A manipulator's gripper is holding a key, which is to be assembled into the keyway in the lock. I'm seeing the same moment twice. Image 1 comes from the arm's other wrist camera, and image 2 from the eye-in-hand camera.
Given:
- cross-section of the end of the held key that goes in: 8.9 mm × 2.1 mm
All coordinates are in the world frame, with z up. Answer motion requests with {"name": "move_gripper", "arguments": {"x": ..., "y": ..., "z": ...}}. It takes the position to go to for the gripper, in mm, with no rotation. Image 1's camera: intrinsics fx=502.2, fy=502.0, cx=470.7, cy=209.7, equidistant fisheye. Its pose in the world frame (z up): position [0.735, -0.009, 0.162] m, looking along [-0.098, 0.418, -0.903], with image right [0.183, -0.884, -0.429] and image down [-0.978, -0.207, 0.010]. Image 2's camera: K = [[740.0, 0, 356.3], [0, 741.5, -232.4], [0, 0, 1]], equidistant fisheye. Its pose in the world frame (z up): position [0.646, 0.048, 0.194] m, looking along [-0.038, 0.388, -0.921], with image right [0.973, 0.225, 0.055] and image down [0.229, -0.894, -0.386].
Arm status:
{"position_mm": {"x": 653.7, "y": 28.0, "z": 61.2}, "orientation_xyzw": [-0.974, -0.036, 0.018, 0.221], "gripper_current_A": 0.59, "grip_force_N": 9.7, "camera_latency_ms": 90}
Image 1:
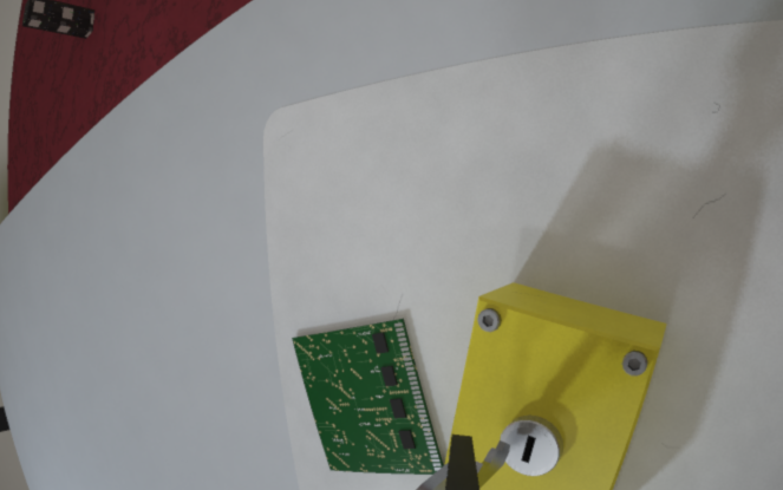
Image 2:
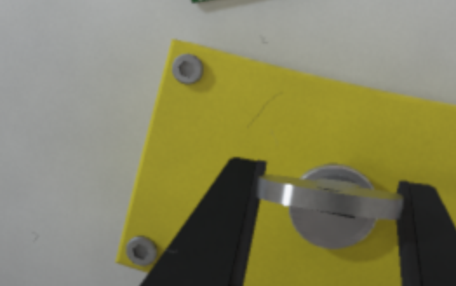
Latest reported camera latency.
90 ms

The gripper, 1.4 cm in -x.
{"name": "move_gripper", "arguments": {"x": 639.7, "y": 28.0, "z": 61.2}}
